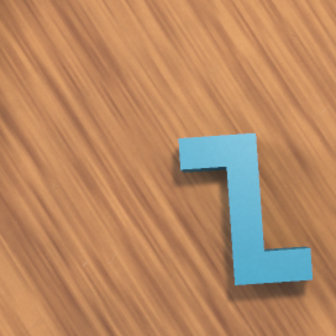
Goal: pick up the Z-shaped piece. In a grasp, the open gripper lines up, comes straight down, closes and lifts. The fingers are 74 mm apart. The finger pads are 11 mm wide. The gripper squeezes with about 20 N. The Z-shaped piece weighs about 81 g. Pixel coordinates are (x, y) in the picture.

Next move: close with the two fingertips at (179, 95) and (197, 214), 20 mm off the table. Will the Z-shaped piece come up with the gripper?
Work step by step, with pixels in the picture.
Way in: clear.
The fingers overlap it by 13 mm from their tips.
Width at the pads: 19 mm
Once gripped, the pads press on it head-on.
Weight: about 81 g
Center of mass: (245, 209), 49 mm horizontally from the middle of where it's gripped
The pads can hold that.
Answer: Yes.
